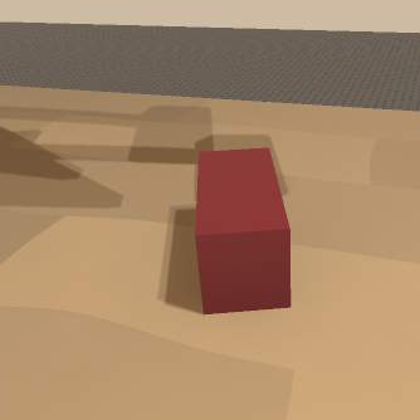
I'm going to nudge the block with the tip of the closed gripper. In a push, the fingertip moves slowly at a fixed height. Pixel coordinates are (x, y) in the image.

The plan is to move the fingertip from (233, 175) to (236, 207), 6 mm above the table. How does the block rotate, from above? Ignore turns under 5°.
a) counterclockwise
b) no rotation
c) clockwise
b
